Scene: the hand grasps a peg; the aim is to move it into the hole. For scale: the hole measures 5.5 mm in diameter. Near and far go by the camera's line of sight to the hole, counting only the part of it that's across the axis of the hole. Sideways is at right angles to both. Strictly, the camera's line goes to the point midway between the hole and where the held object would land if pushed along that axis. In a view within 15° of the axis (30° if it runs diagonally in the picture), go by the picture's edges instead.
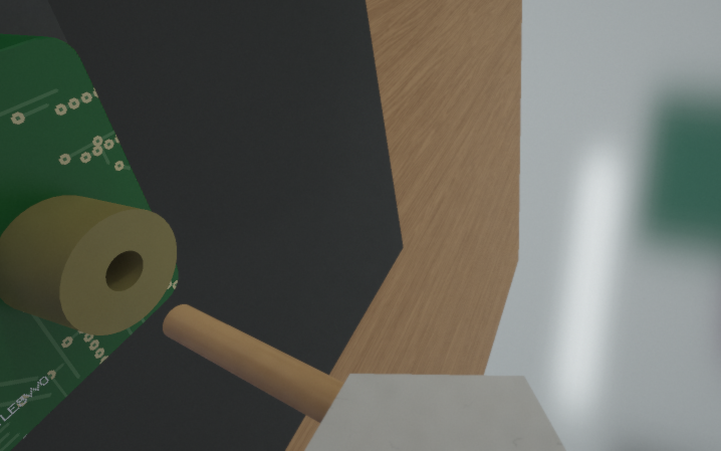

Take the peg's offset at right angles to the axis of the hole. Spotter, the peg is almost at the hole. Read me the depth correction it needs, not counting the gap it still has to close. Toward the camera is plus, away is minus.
+4.2 mm

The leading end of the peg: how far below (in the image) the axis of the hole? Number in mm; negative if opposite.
4.0

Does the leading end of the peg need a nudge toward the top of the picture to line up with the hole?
Yes

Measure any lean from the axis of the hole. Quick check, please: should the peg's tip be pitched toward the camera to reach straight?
Yes

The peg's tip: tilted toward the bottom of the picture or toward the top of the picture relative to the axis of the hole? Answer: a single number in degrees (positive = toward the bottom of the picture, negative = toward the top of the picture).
-7

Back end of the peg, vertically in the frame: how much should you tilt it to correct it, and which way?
7°, up

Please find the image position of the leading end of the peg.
(178, 320)

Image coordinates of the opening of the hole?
(125, 270)

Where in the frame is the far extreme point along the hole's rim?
(140, 275)

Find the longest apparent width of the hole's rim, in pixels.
45 px

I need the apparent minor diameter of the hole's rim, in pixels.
32 px

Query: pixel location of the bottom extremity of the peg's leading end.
(169, 337)

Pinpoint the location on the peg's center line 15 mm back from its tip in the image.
(256, 361)

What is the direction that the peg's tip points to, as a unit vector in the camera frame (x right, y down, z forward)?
[-0.86, -0.16, 0.48]

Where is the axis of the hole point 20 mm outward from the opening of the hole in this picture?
(245, 303)

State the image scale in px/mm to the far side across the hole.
6.1

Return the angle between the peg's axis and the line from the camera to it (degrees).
42 degrees

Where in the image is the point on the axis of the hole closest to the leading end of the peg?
(170, 283)

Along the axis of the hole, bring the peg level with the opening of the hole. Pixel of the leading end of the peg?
(133, 307)
